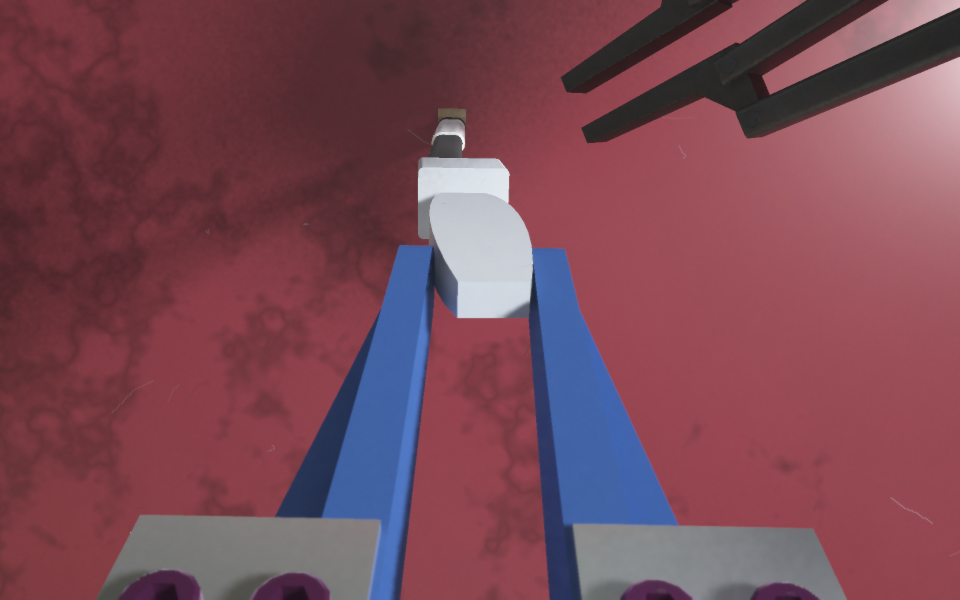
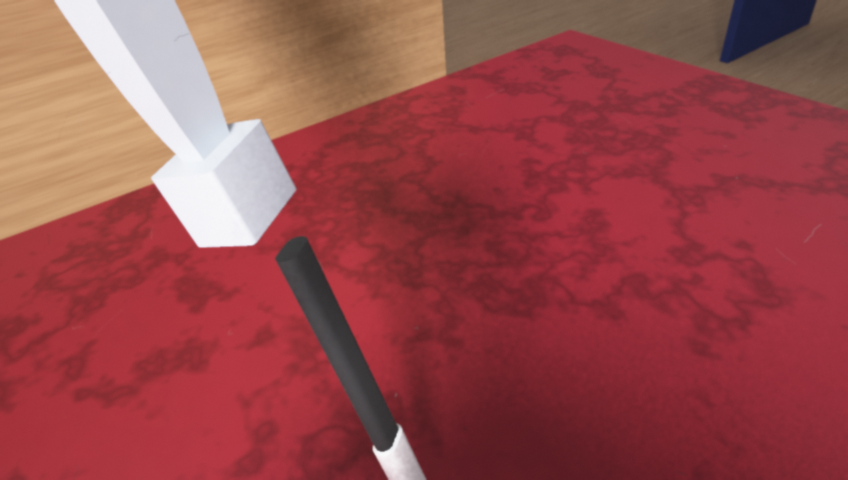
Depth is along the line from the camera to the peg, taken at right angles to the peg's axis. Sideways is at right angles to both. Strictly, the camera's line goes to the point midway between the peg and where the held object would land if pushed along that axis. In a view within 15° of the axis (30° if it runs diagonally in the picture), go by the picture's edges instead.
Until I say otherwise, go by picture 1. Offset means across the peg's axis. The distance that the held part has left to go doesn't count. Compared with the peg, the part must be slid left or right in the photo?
Left
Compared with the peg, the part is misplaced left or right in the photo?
Right
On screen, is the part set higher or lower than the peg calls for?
lower
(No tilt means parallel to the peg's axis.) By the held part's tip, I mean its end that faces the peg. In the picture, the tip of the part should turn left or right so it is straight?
right
